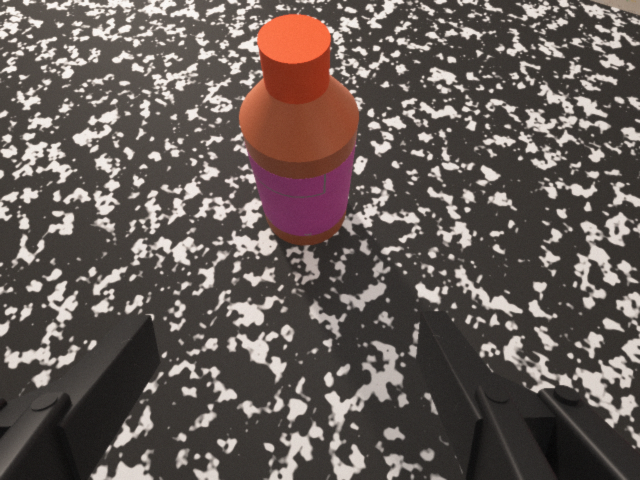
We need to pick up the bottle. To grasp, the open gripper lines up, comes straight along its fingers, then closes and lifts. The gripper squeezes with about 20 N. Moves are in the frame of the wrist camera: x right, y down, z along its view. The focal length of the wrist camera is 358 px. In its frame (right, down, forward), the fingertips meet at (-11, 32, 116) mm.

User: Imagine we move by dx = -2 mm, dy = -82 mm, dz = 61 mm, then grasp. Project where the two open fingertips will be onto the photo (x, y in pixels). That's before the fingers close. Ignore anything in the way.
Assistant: (207, 139) and (380, 137)

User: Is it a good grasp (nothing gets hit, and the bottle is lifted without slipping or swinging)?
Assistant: Yes.

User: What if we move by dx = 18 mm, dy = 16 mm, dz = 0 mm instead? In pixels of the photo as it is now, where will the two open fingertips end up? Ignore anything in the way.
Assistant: (210, 388) and (472, 384)

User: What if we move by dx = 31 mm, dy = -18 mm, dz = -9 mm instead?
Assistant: (244, 289) and (528, 285)

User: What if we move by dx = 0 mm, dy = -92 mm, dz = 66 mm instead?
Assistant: (215, 121) and (382, 120)

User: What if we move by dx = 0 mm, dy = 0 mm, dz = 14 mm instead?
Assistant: (173, 329) and (407, 326)
